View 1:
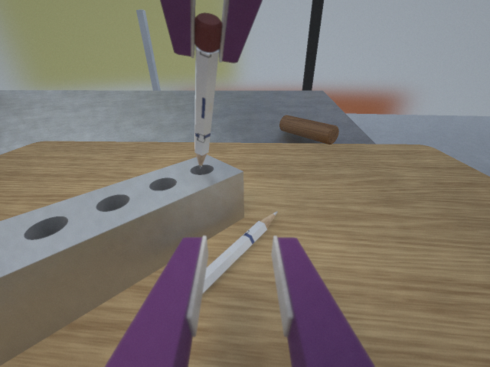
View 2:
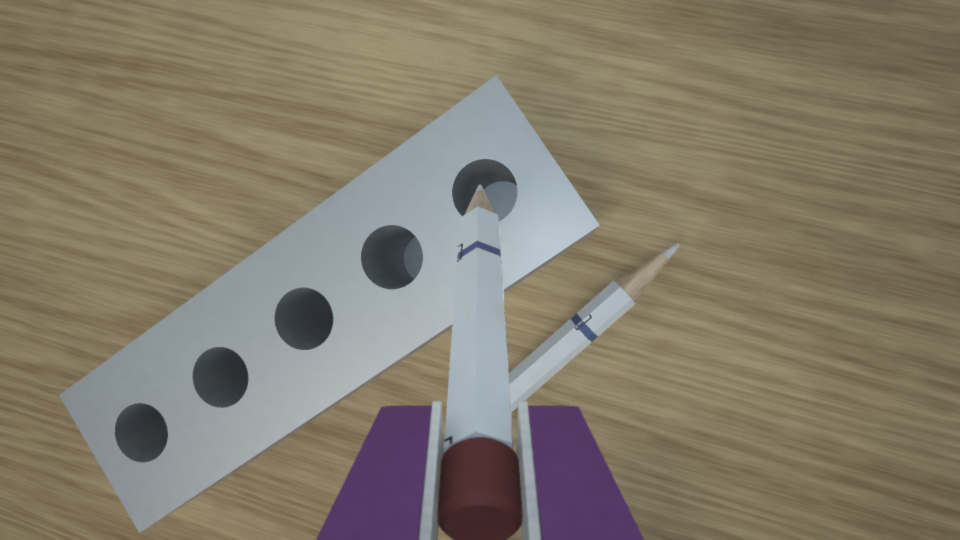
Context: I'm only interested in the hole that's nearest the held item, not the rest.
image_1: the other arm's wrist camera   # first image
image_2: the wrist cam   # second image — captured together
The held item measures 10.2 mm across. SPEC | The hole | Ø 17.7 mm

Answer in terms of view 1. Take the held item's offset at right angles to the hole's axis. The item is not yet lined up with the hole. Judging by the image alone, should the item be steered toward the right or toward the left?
Toward the right
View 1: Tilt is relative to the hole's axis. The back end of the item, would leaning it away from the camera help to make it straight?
Yes
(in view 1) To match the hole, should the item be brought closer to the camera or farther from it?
Closer
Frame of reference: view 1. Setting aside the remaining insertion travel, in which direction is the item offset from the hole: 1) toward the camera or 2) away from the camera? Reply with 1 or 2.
2
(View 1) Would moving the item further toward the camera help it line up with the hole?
Yes
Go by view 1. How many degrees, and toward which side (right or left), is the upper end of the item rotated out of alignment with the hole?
6° to the right
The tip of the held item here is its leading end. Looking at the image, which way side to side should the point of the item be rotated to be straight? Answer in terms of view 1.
Right
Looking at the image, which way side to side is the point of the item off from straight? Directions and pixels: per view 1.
Left
